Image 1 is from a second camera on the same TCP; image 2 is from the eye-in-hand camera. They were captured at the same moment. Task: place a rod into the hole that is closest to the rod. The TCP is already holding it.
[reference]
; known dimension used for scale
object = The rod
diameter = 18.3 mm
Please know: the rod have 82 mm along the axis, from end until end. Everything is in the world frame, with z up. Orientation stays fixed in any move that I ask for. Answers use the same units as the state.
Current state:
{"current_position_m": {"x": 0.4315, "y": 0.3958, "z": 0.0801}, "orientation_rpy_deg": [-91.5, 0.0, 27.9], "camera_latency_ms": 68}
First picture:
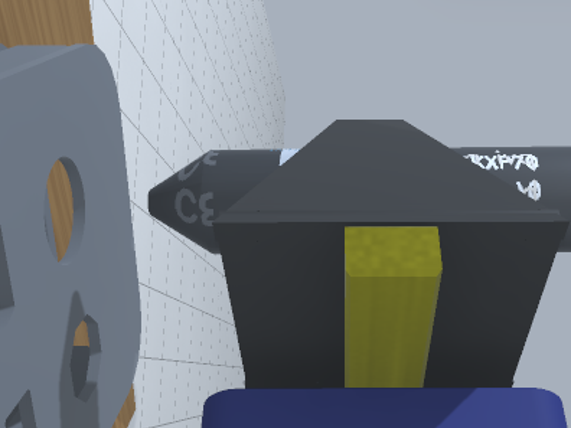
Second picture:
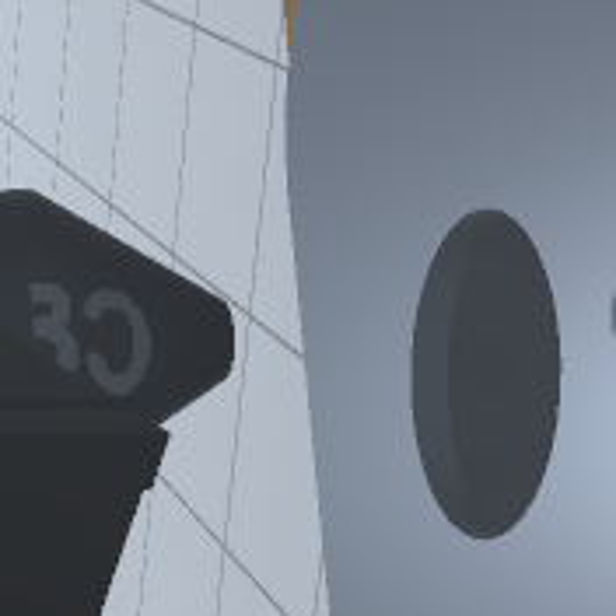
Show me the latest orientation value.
[-91.5, 0.0, 27.9]
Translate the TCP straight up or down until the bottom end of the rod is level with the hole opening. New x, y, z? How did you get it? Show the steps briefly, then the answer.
Now at {"x": 0.4315, "y": 0.3958, "z": 0.0801}
Move by {"x": 0.0000, "y": 0.0000, "z": -0.0143}
x: 0.4315 + 0.0000 = 0.4315
y: 0.3958 + 0.0000 = 0.3958
z: 0.0801 - 0.0143 = 0.0658
=> {"x": 0.4315, "y": 0.3958, "z": 0.0658}
